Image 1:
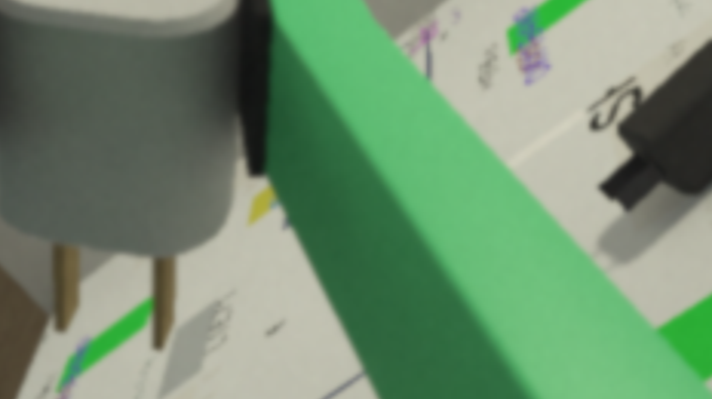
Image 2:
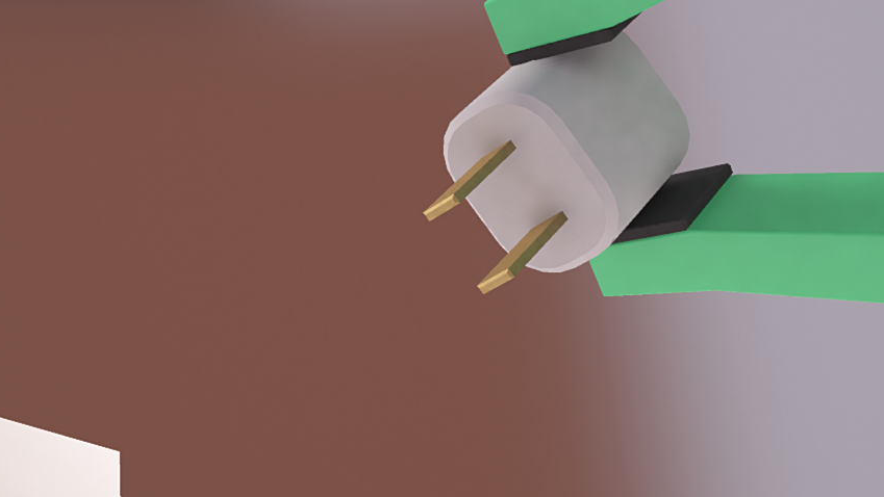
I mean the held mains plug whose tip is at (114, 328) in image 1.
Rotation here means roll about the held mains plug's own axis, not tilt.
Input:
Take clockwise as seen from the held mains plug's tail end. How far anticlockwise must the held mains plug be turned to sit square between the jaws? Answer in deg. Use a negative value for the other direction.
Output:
16.1
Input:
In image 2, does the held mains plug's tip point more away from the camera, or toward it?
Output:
Toward
